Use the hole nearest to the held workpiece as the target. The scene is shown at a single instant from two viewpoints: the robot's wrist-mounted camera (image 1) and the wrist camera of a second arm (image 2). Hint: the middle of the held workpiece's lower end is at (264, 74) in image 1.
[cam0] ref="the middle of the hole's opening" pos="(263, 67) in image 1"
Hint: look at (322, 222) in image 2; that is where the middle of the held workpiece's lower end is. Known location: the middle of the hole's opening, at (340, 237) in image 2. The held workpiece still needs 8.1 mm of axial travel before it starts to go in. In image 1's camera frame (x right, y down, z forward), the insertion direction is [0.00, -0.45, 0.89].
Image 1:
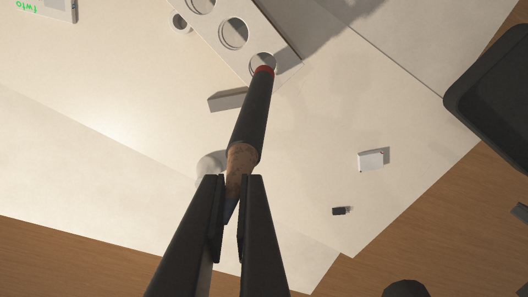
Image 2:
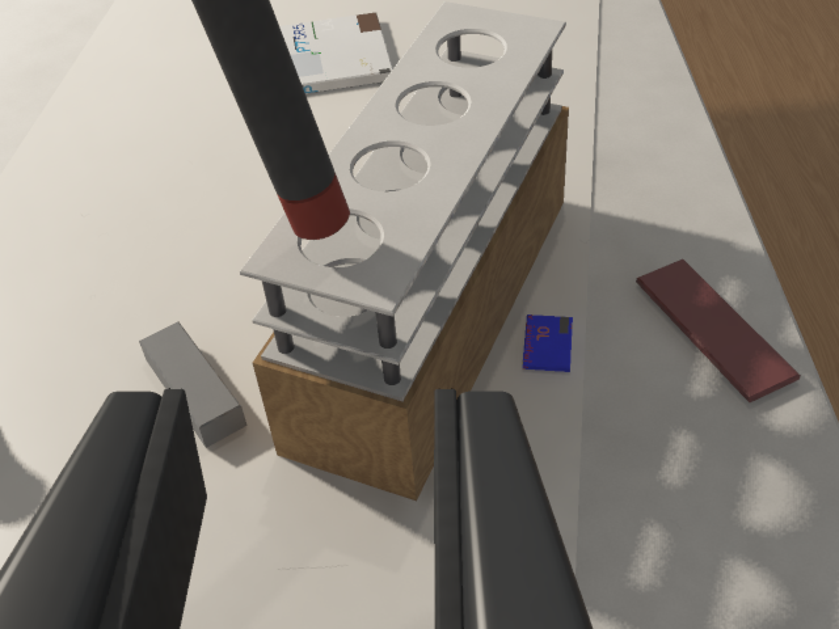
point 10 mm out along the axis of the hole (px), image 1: (263, 69)
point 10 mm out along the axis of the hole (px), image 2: (336, 210)
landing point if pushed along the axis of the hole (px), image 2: (325, 244)
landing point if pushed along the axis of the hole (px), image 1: (264, 73)

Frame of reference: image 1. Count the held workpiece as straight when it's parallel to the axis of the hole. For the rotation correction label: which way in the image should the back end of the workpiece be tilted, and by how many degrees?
Right, 6°

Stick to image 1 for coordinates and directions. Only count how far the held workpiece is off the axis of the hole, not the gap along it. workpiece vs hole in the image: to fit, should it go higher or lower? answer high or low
high

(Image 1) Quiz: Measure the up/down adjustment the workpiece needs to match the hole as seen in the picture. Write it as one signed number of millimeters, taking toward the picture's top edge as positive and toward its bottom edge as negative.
+4.7 mm

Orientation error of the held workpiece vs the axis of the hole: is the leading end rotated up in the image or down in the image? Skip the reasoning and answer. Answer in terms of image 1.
up

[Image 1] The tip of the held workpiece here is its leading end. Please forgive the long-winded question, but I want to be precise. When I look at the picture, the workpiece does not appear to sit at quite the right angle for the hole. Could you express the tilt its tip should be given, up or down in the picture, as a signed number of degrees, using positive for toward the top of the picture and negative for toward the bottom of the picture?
-9°
